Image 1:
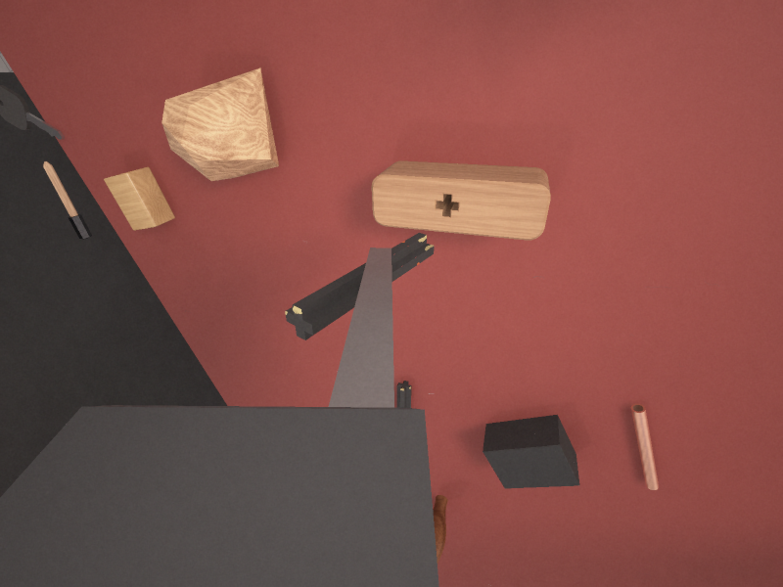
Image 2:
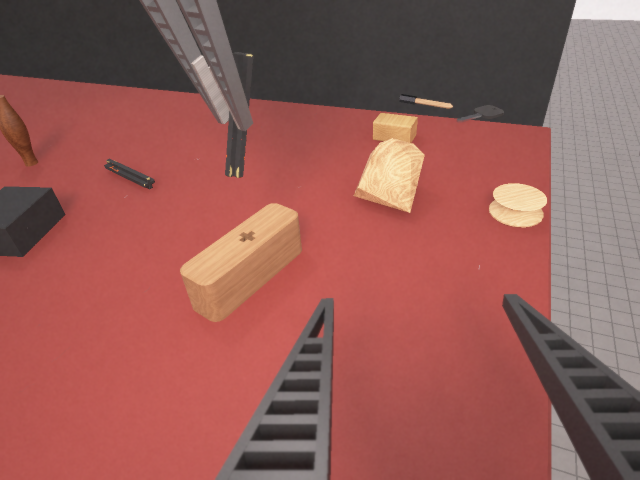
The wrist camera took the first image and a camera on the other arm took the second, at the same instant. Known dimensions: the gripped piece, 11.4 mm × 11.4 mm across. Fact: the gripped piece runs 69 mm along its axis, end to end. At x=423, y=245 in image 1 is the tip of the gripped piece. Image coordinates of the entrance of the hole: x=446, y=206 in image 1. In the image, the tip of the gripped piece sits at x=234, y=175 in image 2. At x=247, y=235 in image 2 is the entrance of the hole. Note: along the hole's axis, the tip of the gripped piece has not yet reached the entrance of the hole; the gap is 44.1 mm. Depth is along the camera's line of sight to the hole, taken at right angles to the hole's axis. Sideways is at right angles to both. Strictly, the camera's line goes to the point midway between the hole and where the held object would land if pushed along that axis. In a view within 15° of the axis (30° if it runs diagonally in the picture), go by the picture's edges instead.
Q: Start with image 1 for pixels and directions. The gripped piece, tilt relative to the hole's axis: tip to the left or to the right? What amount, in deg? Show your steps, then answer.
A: Tip at x=423, y=245
50 mm back along its center line: x=341, y=296
If it were straight, that would be at x=386, y=310
The difference has a component of 46.4 px to the left
At about 3.11 px/mm, that's 46.4 / 3.11 = 14.9 mm
Its tail end leans asin(14.9 / 50) = 17° that way, so its tip points to the right
Answer: 17 degrees right
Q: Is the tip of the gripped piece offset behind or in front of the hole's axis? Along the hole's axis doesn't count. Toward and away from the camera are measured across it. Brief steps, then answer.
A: Image 1: tip at x=423, y=245, hole at x=446, y=206
Image 2: tip at x=234, y=175, hole at x=247, y=235
Let g be the gap along the axis, d the offset away from image 1's camera, and s the offset to the right in image 1
s ≈ -0.4 mm
In image 1 it looks 18.8 mm out along the axis: 0.35 g + 0.94 d = 18.8
In image 2 it looks 37.4 mm out along the axis: 0.8 g + 0.58 d - 0.13 s = 37.4
Solving: g = 44.1 mm, d = 3.6 mm
Answer: Behind
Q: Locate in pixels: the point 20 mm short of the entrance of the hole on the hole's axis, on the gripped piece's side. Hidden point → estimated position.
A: x=439, y=219
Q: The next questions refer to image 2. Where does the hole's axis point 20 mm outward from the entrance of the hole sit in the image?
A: x=242, y=211
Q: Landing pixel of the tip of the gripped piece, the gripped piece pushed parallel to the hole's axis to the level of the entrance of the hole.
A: x=246, y=233
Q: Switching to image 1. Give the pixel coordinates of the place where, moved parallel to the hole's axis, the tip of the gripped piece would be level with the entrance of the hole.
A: x=442, y=211
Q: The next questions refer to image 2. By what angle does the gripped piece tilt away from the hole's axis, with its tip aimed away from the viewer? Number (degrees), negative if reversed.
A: -11
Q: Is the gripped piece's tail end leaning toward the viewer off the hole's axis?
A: No
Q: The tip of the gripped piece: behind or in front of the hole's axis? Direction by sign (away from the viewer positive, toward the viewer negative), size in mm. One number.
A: 3.4
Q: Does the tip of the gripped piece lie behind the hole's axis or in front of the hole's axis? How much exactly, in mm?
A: 3.4 mm behind
